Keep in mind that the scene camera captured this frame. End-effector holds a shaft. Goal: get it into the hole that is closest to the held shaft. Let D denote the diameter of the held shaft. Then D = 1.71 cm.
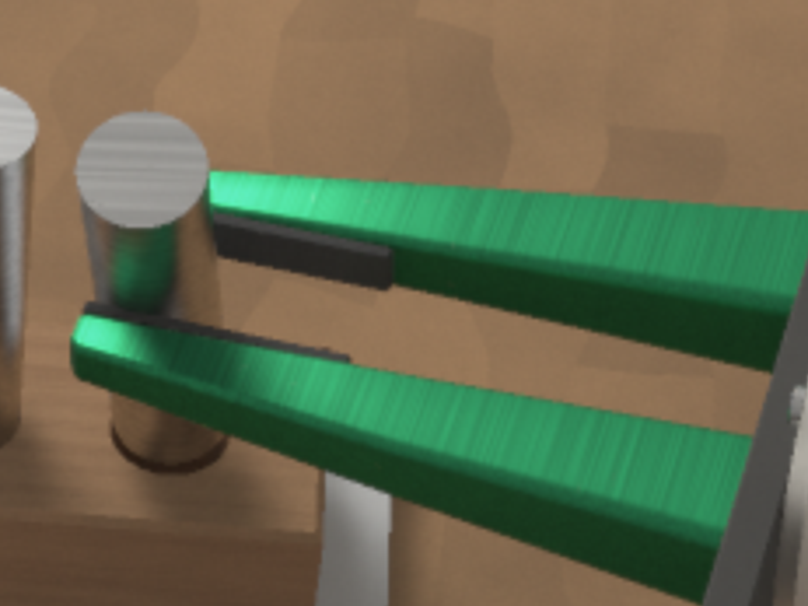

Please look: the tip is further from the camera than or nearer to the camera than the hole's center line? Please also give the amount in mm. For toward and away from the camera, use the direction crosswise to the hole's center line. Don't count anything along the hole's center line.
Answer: 0.0 mm
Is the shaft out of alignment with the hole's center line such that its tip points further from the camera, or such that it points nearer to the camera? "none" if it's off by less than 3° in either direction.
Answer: Further
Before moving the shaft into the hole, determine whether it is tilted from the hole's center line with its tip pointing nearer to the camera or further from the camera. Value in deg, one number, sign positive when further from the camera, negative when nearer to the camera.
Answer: 18
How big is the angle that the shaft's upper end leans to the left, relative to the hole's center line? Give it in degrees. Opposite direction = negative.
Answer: 5
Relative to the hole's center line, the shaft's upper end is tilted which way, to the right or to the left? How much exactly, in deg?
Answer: Left, 5°
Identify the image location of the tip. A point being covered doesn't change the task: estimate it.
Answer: [171, 408]
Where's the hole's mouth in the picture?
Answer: [169, 430]
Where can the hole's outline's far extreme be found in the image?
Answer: [173, 386]
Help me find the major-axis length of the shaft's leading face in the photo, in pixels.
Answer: 120 px
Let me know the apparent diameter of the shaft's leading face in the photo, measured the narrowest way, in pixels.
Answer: 108 px
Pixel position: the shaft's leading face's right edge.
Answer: [231, 412]
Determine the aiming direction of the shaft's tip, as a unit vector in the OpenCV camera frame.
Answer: [0.06, 0.47, 0.88]
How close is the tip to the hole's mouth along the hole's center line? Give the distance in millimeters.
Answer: 4.5 mm
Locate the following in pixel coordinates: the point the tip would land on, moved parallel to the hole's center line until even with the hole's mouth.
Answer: [169, 430]
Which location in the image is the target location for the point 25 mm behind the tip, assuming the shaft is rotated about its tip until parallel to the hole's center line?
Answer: [182, 285]
